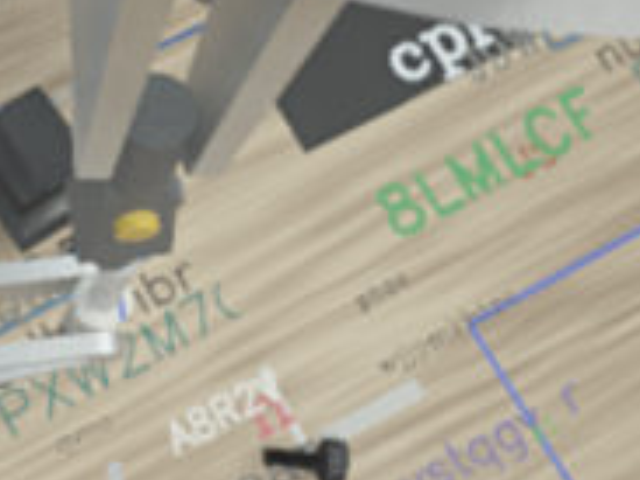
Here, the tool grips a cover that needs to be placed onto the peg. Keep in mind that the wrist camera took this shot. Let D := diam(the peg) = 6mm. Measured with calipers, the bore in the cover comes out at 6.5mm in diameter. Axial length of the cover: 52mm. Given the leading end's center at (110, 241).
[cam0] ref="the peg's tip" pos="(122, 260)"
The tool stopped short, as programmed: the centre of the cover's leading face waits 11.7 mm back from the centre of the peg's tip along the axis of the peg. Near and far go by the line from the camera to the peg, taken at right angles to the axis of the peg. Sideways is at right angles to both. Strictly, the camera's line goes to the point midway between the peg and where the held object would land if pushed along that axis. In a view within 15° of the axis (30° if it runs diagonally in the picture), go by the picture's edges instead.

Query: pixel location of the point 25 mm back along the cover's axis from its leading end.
(129, 188)

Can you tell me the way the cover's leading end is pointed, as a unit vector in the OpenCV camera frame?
[-0.03, 0.30, 0.95]

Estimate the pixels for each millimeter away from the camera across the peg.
5.6

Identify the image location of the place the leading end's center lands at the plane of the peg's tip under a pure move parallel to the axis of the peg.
(101, 262)

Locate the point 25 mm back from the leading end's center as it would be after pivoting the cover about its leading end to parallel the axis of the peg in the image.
(134, 188)

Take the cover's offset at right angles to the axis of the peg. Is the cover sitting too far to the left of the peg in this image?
Yes

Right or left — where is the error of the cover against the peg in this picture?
Left

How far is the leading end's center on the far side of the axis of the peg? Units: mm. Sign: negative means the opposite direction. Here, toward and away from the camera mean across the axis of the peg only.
-2

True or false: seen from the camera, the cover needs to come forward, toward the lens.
False
